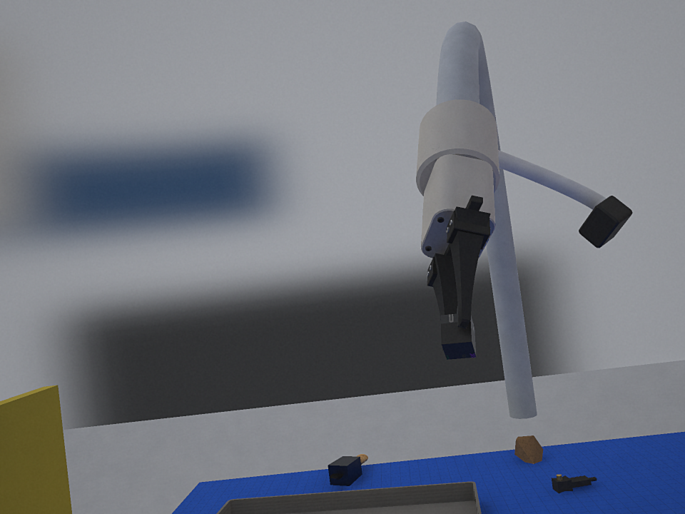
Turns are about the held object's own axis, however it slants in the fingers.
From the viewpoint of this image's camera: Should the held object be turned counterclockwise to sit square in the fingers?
No
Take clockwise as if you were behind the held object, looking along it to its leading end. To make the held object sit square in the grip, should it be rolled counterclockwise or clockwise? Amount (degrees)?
Counterclockwise, 27°
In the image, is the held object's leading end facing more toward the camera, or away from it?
Toward
